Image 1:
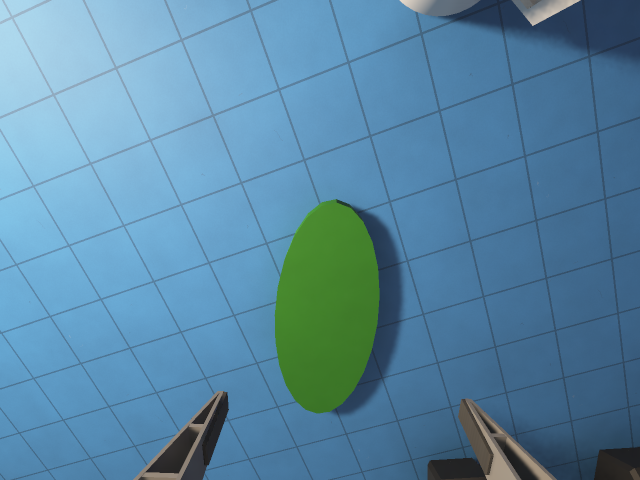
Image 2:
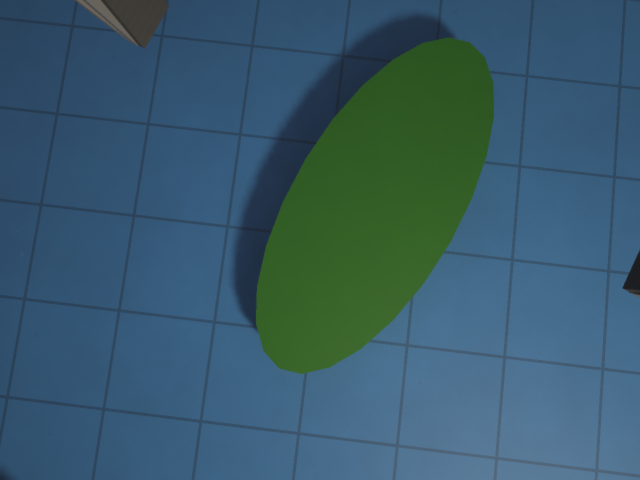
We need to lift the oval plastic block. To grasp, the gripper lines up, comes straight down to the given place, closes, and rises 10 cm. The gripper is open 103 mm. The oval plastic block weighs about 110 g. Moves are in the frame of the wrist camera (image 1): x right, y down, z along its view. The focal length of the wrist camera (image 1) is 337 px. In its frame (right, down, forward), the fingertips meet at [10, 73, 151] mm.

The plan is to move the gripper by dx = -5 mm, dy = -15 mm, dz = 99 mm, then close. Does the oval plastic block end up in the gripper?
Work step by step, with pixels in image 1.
Open fingertips: [257, 316] and [397, 320]
Their height above the table: 4 mm
Way in: clear.
The fingers overlap it by 9 mm from their tips.
Width at the pads: 72 mm
Once gripped, the pads press on it head-on.
Weight: about 110 g
Center of mass: [326, 314], 5 mm horizontally from the middle of where it's gripped
The pads can hold that.
Answer: Yes

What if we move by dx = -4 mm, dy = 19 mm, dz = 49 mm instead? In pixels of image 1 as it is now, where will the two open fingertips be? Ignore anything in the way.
[243, 394] and [418, 399]
